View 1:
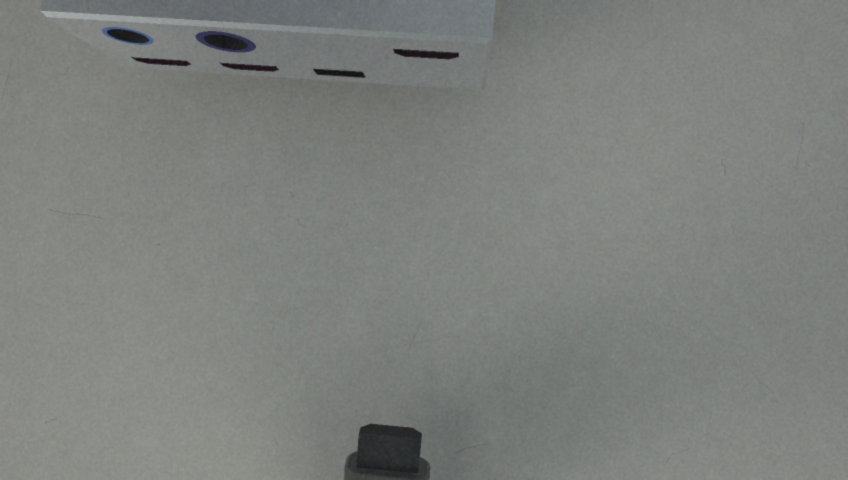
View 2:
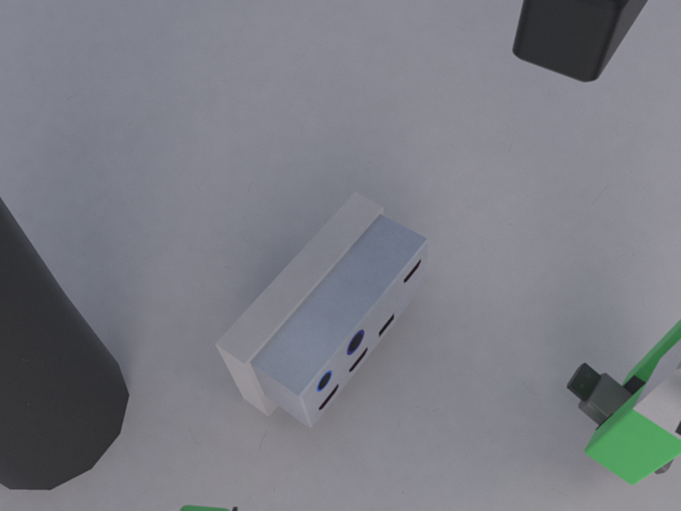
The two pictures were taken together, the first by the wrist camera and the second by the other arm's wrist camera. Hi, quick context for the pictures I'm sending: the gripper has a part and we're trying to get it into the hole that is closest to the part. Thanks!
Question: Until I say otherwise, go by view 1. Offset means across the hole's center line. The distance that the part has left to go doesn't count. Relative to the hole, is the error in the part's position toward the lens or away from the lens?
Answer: Away from the lens
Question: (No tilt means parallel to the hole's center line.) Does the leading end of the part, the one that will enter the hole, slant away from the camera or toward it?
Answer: toward
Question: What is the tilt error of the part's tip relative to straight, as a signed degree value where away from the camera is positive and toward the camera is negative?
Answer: -21°
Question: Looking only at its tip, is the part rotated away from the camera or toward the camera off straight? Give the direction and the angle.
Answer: Toward the camera, 21°
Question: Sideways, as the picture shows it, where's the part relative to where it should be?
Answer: Too far left
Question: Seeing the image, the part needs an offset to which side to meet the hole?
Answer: The right
